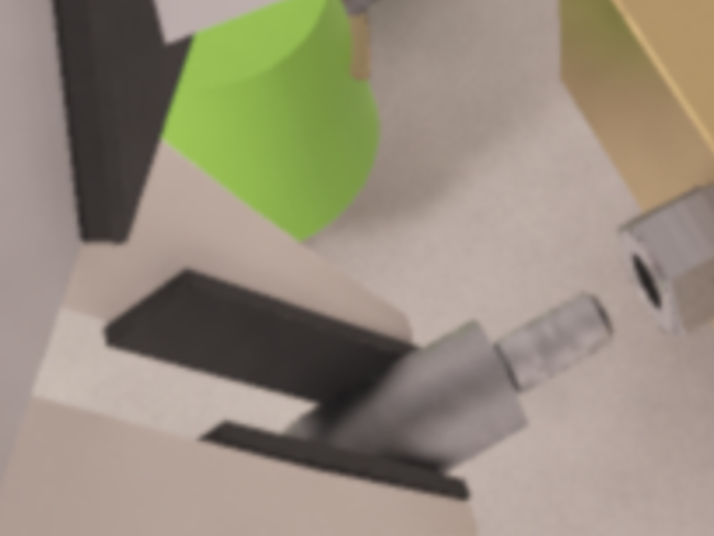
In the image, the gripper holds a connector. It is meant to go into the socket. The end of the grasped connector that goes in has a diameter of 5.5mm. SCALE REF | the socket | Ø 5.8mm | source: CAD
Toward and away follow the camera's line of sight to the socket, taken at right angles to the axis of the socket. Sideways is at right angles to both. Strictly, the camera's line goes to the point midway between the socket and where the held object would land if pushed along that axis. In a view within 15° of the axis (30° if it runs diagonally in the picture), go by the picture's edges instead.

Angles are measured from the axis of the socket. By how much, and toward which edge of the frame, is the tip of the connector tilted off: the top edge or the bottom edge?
1.8° toward the top edge
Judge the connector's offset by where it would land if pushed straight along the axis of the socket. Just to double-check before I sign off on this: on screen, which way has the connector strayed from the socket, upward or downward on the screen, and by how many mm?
Downward, 0.8 mm
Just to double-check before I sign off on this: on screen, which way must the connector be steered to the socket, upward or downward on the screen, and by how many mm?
Upward, 0.8 mm
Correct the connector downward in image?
No
